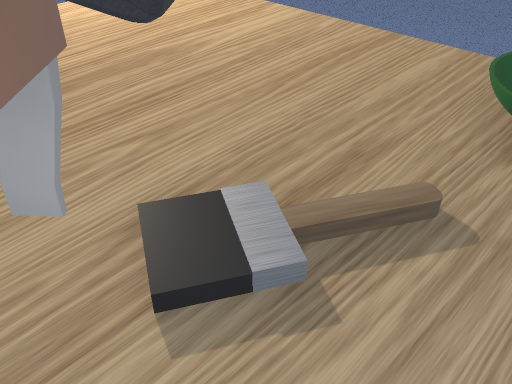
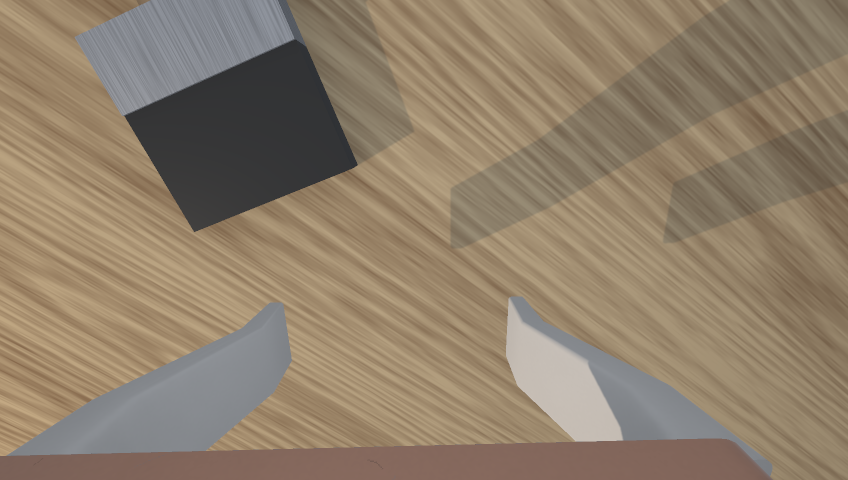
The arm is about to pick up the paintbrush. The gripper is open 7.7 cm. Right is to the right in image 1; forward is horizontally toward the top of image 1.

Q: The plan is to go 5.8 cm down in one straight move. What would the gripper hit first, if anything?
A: The table
